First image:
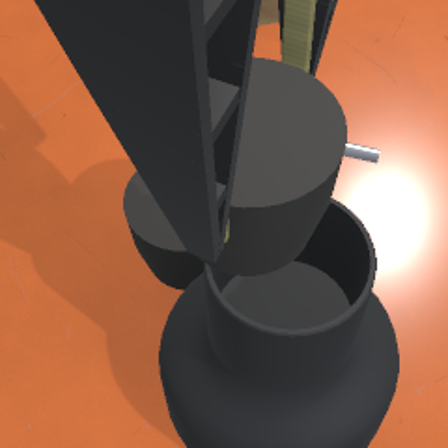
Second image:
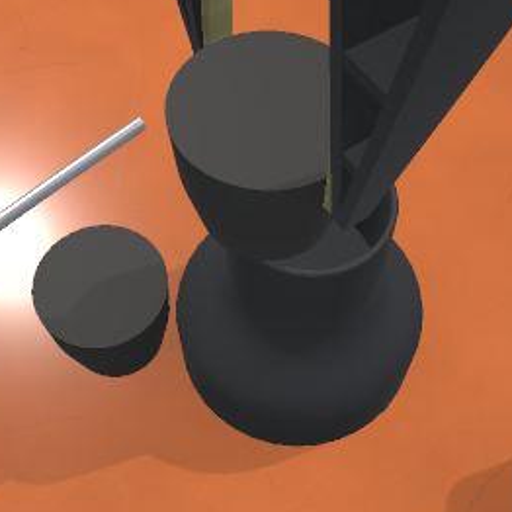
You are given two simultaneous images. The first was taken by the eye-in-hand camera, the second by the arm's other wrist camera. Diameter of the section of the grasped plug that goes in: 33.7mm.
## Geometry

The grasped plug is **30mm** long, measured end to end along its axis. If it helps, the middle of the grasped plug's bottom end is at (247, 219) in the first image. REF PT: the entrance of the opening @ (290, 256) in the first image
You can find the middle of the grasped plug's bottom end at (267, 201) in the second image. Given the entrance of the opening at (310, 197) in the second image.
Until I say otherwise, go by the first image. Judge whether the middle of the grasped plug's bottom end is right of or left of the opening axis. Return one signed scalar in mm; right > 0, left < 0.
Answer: -9.7
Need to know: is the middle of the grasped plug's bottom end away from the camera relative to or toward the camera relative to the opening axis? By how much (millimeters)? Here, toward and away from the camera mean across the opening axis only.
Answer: Away, 4.4 mm
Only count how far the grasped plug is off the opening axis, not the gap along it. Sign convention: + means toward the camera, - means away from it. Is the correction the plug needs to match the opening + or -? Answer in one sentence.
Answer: The correction is +.
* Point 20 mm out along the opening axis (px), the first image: (296, 202)
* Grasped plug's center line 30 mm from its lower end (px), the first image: (248, 126)
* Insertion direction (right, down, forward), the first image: [-0.03, 0.57, 0.82]
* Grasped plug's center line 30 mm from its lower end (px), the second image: (269, 104)
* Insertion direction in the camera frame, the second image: [-0.03, 0.57, 0.82]
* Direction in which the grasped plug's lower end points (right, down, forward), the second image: [-0.03, 0.57, 0.82]
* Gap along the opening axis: 6.5 mm
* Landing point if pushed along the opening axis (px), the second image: (266, 218)
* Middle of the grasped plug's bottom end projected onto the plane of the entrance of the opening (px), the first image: (246, 236)
